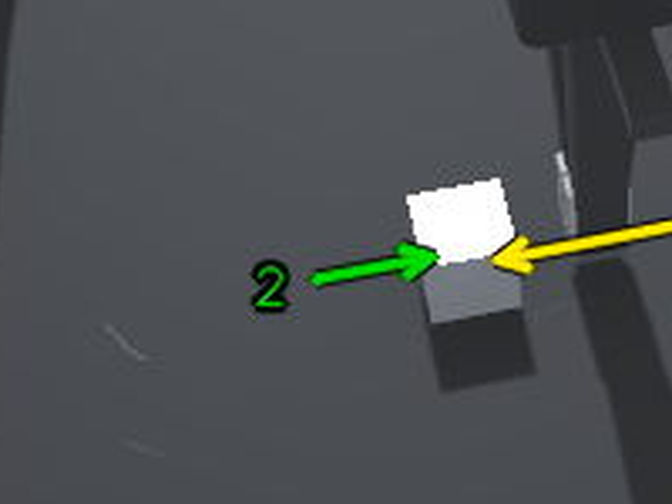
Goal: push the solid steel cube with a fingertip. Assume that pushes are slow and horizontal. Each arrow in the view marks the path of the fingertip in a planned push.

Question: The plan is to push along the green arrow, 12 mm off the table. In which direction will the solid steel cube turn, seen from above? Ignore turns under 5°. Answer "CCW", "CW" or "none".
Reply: none
